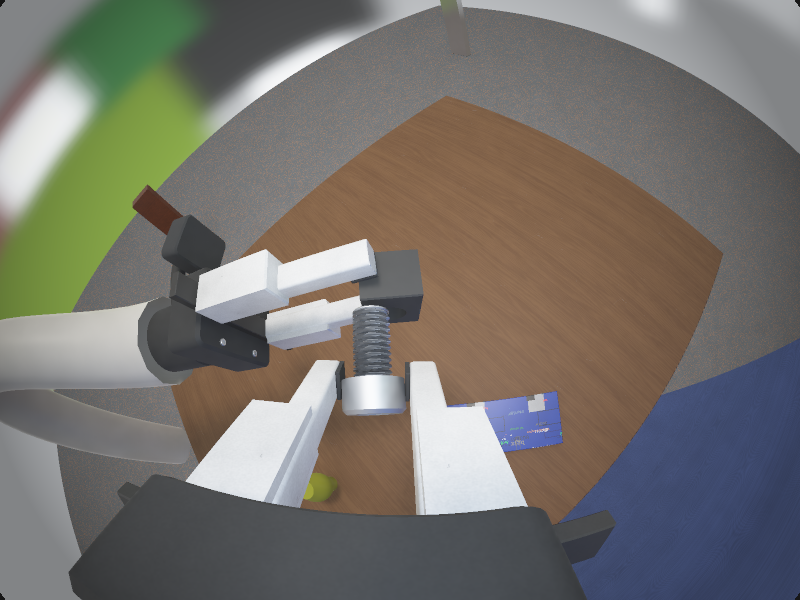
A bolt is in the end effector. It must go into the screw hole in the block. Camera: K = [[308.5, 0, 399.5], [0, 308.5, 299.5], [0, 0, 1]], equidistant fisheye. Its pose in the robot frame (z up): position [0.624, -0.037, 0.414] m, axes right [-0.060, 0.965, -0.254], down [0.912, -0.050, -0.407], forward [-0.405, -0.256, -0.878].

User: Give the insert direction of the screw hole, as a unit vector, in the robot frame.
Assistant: [-0.99, -0.14, 0.05]
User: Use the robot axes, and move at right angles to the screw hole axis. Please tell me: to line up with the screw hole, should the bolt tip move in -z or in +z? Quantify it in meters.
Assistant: -z, 0.017 m
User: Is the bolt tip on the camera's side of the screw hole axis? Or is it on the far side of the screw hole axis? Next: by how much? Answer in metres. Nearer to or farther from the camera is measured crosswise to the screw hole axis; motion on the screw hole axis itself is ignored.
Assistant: Camera's side, 0.014 m
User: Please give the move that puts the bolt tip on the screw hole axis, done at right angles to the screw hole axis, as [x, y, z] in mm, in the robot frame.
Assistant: [-1.6, 5.2, -16.7]
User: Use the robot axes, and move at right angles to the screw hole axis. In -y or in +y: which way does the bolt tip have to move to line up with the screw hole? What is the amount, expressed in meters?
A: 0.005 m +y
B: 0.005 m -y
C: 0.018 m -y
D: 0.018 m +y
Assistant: A
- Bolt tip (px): (370, 311)
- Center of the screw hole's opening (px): (388, 314)
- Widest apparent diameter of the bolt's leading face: 34 px
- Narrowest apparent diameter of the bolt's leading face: 12 px
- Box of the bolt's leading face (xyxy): [353, 305, 387, 317]
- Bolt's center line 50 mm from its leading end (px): (374, 407)
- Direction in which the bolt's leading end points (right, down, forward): [-0.06, -0.92, 0.39]
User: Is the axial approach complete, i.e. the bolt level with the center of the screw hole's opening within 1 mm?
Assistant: No
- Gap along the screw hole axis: 0.003 m
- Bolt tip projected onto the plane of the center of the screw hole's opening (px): (370, 306)
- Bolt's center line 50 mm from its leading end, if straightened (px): (377, 407)
